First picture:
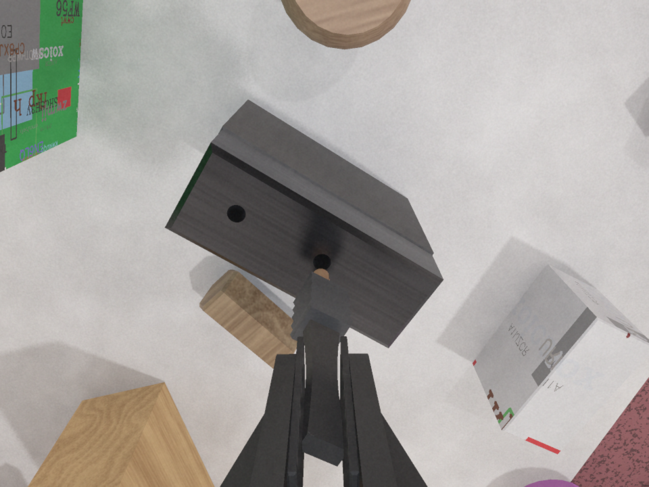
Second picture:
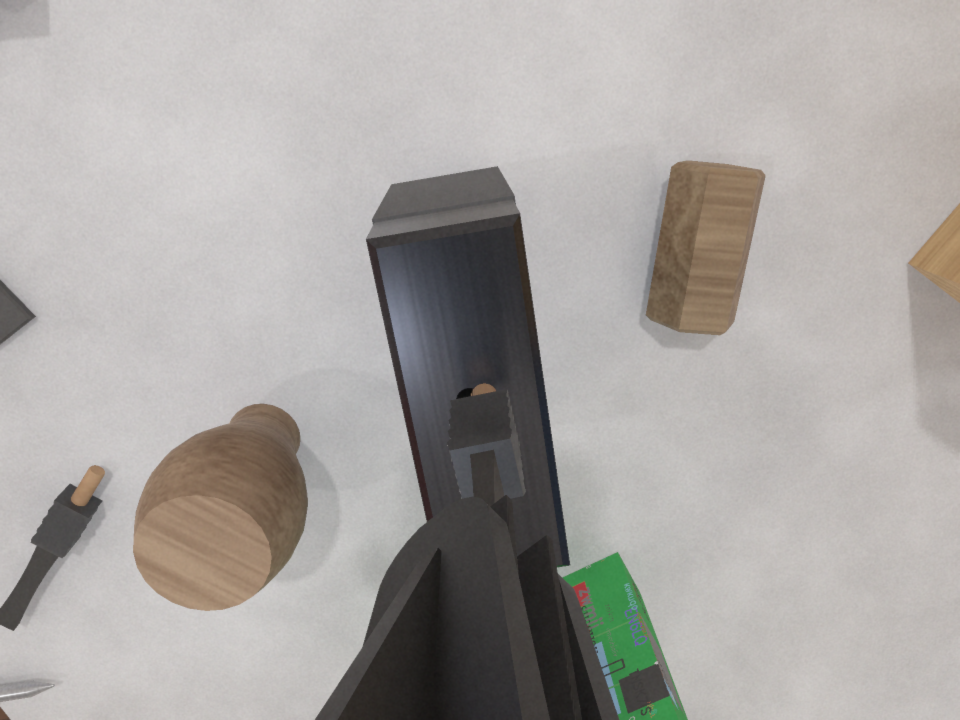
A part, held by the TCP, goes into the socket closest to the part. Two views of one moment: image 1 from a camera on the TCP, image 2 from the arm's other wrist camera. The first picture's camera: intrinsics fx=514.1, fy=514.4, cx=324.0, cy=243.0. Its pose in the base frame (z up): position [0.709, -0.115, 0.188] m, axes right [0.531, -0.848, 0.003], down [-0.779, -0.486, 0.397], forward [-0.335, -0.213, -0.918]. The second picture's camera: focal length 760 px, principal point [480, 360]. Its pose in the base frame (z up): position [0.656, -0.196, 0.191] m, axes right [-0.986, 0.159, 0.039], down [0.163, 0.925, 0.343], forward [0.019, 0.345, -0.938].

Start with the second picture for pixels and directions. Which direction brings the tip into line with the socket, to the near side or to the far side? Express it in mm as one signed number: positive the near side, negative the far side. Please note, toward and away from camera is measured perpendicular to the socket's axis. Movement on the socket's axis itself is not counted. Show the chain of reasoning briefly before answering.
The second picture: tip at [484, 394], socket at [469, 400]
The first picture: tip at [320, 275], socket at [322, 262]
Let g be the gap along the axis, d the offset away from the second picture's camera, and s the offset to the right in the second picture
s ≈ 2.7 mm
In the second picture it looks -0.8 mm out along the axis: 0.39 g + 0.92 d - 0.02 s = -0.8
In the first picture it looks 3.5 mm out along the axis: 0.43 g - 0.53 d + 0.73 s = 3.5
Solving: g = 1.7 mm, d = -1.5 mm
Answer: -1.5

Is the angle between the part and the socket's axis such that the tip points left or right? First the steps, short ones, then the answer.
Tip at [484, 394]
30 mm back along its center line: [487, 483]
If it were straight, that would be at [494, 480]
The difference has a component of 7.0 px left
At about 7.48 px/mm, that's 7.0 / 7.48 = 0.9 mm
Its rear end leans asin(0.9 / 30) = 2° that way, so its tip points right
Answer: right
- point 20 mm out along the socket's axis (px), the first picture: [321, 301]
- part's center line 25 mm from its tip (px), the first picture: [321, 326]
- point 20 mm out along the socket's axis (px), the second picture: [472, 453]
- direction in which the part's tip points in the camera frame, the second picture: [-0.01, -0.36, 0.93]
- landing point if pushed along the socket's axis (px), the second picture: [483, 390]
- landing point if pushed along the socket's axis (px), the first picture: [320, 272]

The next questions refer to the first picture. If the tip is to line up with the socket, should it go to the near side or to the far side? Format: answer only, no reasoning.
near side

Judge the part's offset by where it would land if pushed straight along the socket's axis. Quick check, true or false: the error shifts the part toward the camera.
False
